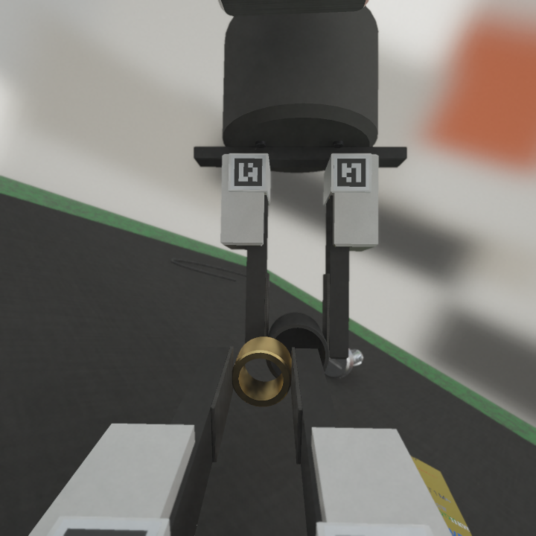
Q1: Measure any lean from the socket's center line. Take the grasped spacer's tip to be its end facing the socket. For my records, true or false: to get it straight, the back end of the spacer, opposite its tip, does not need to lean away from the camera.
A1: True

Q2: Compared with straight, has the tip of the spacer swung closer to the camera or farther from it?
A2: closer

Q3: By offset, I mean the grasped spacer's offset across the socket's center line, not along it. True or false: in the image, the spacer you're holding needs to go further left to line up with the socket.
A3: False

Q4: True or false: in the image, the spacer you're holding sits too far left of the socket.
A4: True

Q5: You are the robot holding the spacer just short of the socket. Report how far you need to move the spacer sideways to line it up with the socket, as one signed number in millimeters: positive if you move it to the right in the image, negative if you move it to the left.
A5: +13 mm

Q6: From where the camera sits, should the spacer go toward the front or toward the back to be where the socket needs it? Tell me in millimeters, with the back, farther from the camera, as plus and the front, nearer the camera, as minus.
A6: -3 mm

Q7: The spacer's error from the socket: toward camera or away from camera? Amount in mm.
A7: Away from camera, 3 mm.

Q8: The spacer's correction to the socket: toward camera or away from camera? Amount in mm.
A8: Toward camera, 3 mm.
